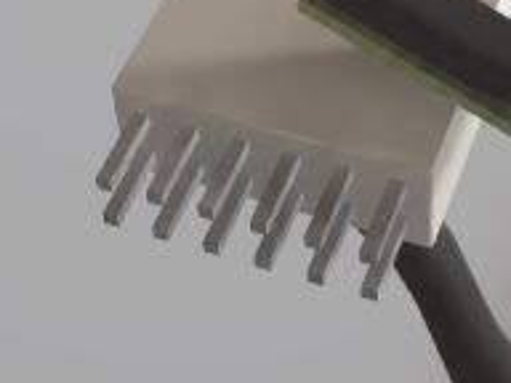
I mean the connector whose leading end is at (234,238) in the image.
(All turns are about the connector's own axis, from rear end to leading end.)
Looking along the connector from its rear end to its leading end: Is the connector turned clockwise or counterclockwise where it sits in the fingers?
Clockwise
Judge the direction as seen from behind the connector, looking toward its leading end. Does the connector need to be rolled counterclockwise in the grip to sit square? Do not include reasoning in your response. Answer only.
Yes
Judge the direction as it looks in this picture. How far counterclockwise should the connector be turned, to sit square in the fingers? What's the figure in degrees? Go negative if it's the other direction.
-27
